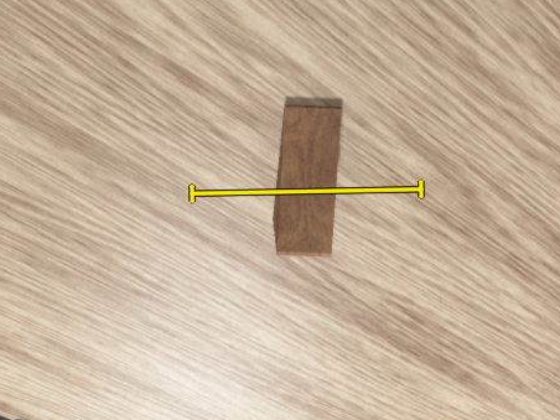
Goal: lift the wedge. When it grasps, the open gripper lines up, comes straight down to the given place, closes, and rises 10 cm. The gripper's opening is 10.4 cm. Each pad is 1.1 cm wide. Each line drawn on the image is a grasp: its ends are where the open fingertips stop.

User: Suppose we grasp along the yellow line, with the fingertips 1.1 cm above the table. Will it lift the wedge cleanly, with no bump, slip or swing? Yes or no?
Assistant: Yes
